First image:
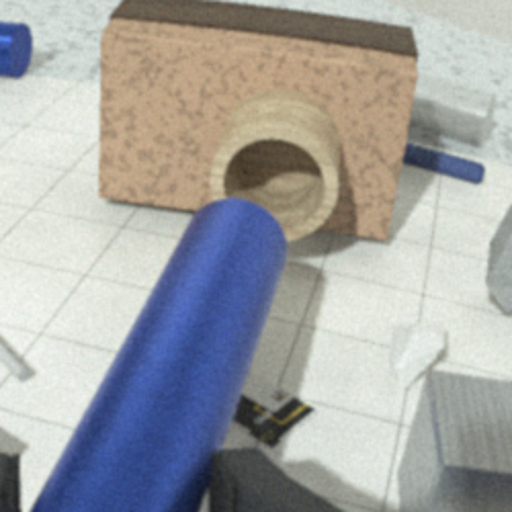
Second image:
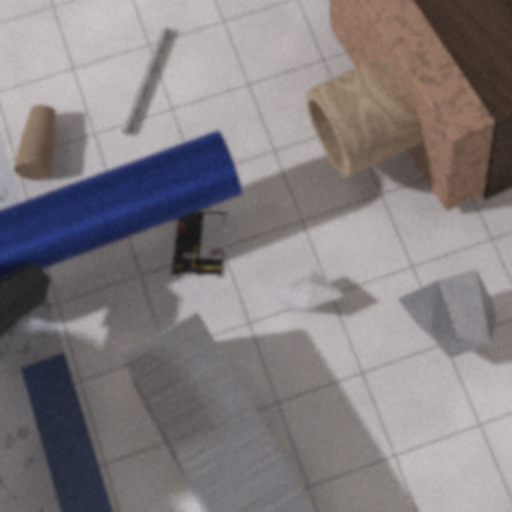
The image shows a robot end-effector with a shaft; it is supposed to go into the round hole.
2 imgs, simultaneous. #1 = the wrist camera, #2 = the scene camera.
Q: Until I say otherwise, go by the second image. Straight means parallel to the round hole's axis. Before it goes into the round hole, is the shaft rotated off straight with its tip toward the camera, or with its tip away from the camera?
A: It's rotated with its tip toward the camera.
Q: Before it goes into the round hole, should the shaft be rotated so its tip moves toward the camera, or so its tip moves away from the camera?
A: It should be rotated so its tip moves away from the camera.
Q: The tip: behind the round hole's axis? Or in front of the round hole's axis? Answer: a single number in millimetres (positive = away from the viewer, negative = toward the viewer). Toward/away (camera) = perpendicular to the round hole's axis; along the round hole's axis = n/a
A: 3.3
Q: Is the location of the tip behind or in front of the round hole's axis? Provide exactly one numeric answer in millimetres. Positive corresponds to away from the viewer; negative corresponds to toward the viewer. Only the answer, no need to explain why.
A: 3.3
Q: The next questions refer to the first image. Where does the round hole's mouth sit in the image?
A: (273, 185)
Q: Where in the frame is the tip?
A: (236, 245)
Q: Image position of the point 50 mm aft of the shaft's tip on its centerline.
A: (194, 340)
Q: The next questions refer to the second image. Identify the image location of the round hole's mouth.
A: (326, 134)
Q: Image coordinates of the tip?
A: (229, 162)
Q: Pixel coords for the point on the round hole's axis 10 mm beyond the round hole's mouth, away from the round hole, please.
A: (306, 143)
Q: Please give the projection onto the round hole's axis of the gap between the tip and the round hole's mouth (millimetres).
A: 42.9 mm
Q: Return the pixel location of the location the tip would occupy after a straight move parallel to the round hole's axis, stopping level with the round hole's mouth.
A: (318, 120)
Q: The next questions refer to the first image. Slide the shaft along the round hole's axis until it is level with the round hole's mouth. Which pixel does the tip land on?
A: (250, 182)
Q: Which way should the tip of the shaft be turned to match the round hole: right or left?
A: Left
